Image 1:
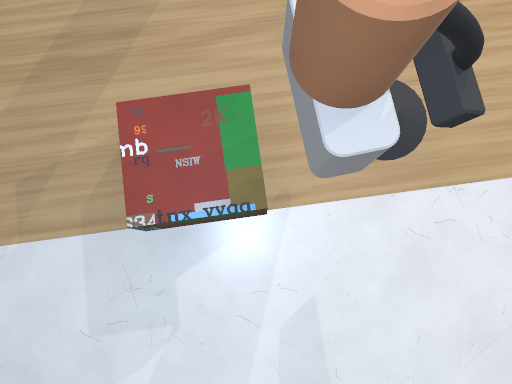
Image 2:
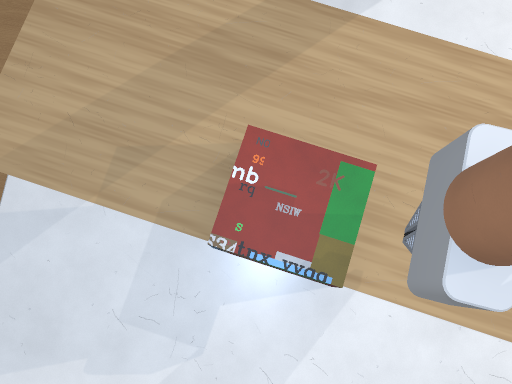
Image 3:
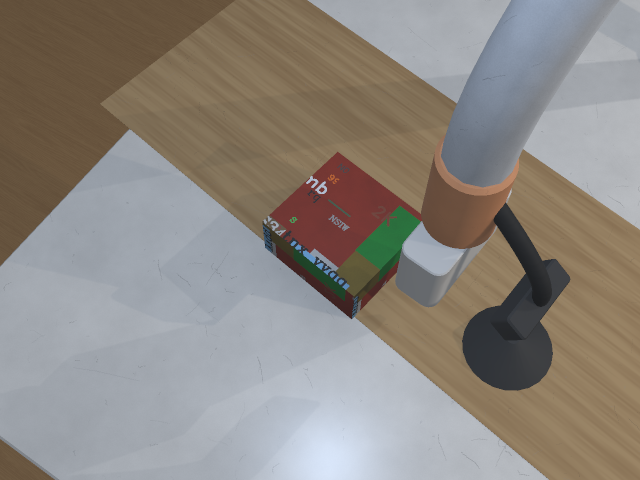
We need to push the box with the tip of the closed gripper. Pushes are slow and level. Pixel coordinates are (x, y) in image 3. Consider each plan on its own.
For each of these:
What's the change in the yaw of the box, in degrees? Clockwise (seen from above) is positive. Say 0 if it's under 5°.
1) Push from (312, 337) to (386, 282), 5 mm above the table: -41
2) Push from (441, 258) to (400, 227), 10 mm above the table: -16
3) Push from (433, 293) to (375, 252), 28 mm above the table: 0
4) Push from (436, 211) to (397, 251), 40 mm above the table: 27
